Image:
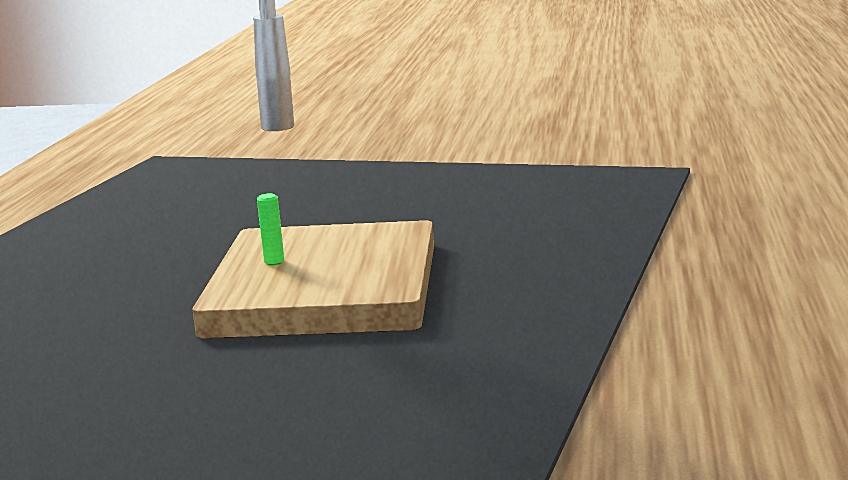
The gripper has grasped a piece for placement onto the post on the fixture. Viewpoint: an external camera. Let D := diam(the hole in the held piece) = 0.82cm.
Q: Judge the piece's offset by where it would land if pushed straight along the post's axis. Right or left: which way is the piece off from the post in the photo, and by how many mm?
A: Right, 6 mm
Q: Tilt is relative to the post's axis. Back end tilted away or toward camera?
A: toward
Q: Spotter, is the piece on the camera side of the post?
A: Yes
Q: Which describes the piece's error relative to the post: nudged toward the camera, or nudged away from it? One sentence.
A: It's nudged toward the camera.
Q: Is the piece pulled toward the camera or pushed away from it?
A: pulled
